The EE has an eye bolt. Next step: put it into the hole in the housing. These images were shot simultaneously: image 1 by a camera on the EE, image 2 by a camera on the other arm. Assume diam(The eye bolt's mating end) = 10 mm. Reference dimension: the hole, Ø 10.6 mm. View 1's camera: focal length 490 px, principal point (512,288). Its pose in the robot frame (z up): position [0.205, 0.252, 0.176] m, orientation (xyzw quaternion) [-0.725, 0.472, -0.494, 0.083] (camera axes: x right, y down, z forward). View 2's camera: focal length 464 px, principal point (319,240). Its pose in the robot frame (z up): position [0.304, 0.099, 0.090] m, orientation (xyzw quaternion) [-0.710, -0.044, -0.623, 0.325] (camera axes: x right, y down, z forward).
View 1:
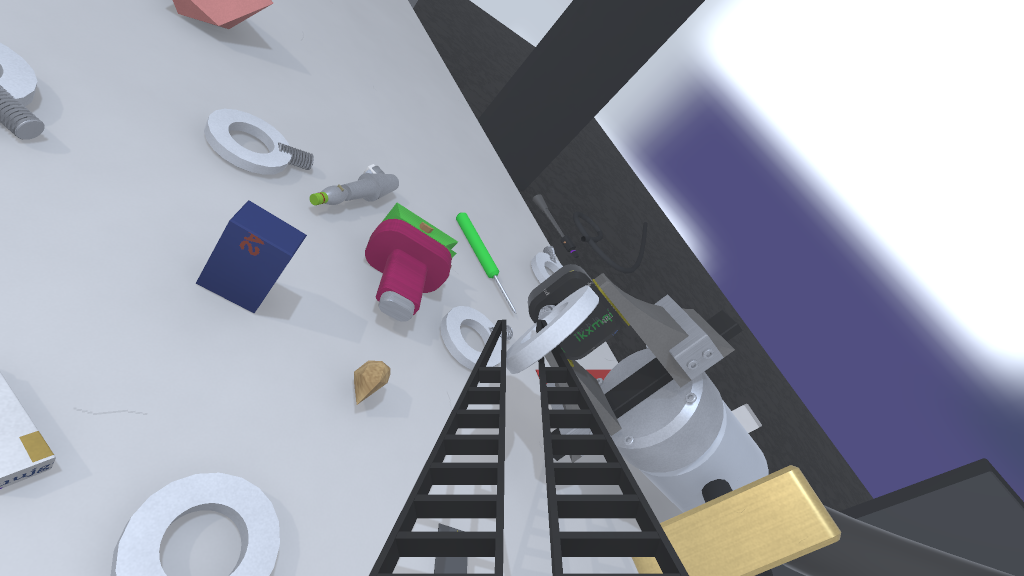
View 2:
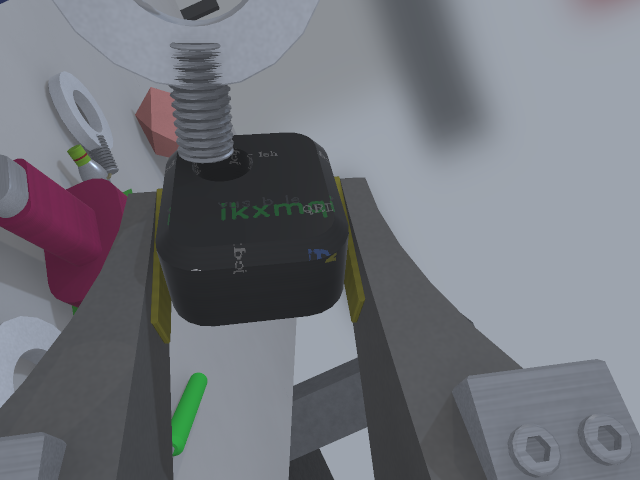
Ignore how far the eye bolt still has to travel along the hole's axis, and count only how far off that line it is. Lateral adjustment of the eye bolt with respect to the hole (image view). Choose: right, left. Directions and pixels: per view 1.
Right
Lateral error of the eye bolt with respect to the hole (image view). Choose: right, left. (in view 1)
Left
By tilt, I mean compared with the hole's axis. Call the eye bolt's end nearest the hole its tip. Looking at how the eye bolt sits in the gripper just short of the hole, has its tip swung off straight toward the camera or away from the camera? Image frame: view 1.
Its tip has swung 11° away from the camera.
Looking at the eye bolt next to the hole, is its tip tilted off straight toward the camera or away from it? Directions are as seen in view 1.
Its tip is tilted off away from the camera.
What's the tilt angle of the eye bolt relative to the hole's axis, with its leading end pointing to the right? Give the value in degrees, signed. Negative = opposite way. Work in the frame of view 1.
2
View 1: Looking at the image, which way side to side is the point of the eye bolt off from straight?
Right
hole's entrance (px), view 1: (558,315)
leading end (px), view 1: (550,315)
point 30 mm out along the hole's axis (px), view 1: (565,340)
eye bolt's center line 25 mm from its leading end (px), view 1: (549,325)
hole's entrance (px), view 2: (222,163)
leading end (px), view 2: (206,153)
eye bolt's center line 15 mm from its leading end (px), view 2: (198,65)
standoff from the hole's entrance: 1 mm
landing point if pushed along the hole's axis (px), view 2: (207,157)
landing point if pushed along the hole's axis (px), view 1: (550,315)
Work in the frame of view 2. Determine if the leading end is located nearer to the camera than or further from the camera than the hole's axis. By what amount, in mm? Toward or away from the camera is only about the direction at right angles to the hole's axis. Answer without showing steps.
2 mm further
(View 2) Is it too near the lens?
No
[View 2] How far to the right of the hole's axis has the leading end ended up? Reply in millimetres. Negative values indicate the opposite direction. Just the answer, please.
-3
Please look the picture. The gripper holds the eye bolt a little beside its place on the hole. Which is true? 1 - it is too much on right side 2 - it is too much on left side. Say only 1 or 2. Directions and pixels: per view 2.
2
